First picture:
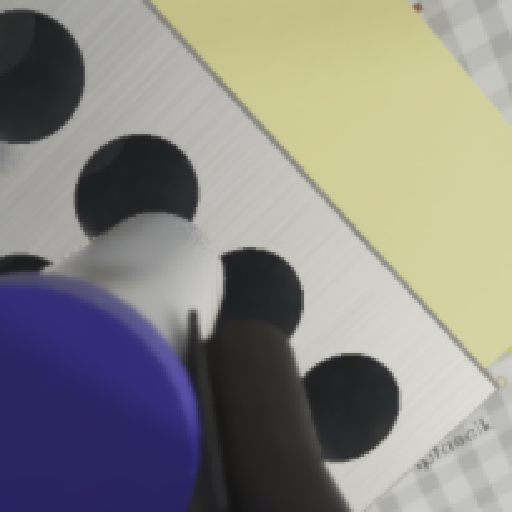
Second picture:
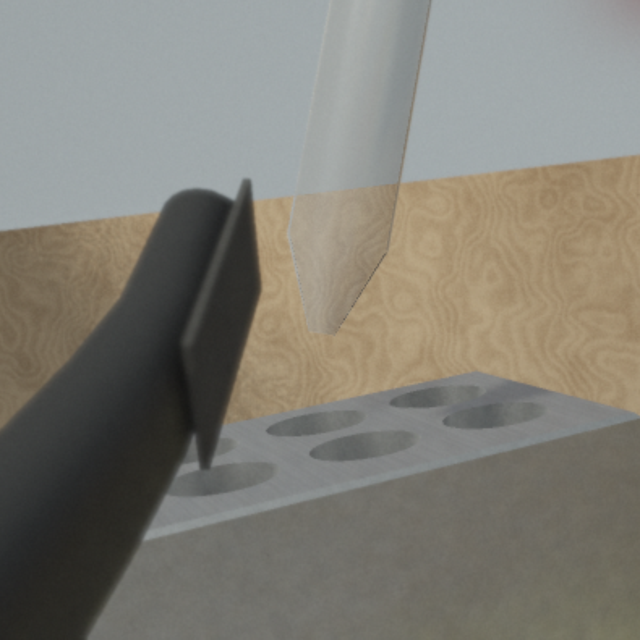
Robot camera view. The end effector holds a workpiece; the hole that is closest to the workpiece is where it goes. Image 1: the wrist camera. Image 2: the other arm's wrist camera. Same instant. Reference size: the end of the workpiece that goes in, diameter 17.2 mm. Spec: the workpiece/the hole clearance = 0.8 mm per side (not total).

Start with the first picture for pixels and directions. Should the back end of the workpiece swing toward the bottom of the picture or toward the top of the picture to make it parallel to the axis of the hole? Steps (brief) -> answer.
Tip at (164, 270)
50 mm back along its center line: (128, 315)
If it were straight, that would be at (266, 408)
The difference has a component of 90.5 px toward the top of the picture
At about 9.05 px/mm, that's 90.5 / 9.05 = 10.0 mm
Its back end leans asin(10.0 / 50) = 12° that way, so its tip points toward the bottom of the picture
Final answer: down

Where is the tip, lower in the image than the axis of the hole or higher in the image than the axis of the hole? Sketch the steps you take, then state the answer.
Tip at (164, 270), hole at (137, 197)
Gap along the axis ≈ 19.4 mm
Pushed straight in, it lands at (135, 231)
Its miss has a component of 34.7 px toward the bottom of the picture
Scale that way ≈ 6.66 px/mm
Offset = 34.7 / 6.66 = 5.2 mm
Final answer: lower

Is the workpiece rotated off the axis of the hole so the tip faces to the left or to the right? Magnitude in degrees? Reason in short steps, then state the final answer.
Tip at (164, 270)
50 mm back along its center line: (128, 315)
If it were straight, that would be at (266, 408)
The difference has a component of 134.1 px to the left
At about 9.38 px/mm, that's 134.1 / 9.38 = 14.3 mm
Its back end leans asin(14.3 / 50) = 17° that way, so its tip points to the right
Final answer: right, 17°
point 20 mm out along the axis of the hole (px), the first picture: (166, 234)
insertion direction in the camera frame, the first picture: [-0.16, -0.37, 0.92]
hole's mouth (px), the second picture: (365, 445)
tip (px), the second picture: (321, 333)
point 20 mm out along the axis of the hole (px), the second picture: (349, 327)
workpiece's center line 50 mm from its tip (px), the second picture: (373, 46)
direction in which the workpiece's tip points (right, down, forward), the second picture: [-0.16, 0.98, -0.12]
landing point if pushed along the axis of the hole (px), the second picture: (337, 446)

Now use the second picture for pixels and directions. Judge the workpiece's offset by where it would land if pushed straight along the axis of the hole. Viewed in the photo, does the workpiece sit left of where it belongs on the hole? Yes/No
Yes

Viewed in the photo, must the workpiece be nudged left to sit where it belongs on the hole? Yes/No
No

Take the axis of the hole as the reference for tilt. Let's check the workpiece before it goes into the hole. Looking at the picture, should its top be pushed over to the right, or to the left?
Left

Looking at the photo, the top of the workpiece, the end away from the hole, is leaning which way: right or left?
right
